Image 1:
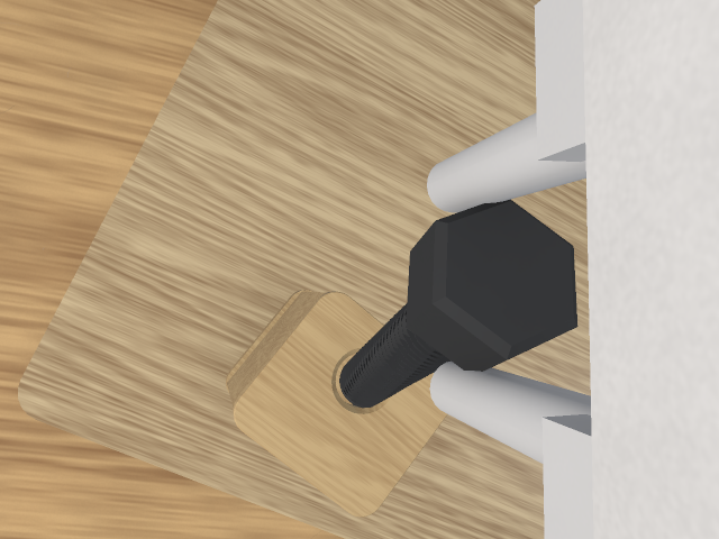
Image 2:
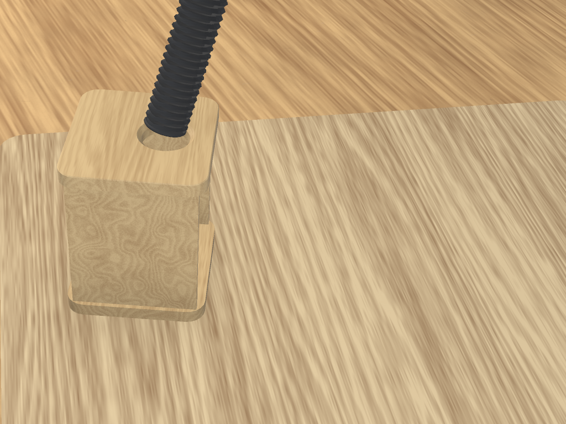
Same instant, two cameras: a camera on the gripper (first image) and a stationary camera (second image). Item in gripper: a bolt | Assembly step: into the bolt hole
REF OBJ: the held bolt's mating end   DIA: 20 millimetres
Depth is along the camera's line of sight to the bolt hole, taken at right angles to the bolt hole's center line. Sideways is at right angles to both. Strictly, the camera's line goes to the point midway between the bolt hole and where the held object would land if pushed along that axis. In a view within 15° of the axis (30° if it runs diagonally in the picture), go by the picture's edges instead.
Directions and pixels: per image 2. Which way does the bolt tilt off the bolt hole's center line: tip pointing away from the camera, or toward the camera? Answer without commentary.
Toward
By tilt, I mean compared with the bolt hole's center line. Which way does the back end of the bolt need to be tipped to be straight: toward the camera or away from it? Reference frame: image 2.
The back end needs to be tipped toward the camera.
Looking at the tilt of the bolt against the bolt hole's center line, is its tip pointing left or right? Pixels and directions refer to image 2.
Left
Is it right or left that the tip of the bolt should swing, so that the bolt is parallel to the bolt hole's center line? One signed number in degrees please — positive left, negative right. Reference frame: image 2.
-16
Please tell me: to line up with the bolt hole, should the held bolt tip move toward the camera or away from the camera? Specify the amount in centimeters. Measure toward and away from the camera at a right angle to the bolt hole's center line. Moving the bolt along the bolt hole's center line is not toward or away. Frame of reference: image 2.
Toward, 0.08 cm
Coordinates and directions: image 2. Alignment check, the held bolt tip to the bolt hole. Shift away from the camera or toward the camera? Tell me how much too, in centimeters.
Toward, 0.08 cm
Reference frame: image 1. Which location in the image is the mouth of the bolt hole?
[364, 380]
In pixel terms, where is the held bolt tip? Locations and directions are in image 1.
[363, 382]
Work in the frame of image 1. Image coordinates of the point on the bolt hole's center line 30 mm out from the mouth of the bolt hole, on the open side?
[386, 393]
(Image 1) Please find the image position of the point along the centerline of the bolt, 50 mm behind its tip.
[402, 352]
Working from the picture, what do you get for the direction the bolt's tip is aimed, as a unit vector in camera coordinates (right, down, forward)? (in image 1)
[-0.23, 0.35, 0.91]
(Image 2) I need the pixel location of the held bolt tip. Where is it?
[164, 127]
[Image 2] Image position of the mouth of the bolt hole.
[165, 134]
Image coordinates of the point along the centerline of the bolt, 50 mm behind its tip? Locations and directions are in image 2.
[197, 22]
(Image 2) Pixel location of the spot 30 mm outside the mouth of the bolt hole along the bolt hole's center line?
[165, 75]
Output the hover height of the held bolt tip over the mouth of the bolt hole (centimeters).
0.31 cm
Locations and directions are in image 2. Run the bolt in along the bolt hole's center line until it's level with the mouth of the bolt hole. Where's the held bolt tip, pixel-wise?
[164, 133]
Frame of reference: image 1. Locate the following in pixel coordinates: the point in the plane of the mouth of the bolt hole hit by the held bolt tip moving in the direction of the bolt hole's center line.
[361, 380]
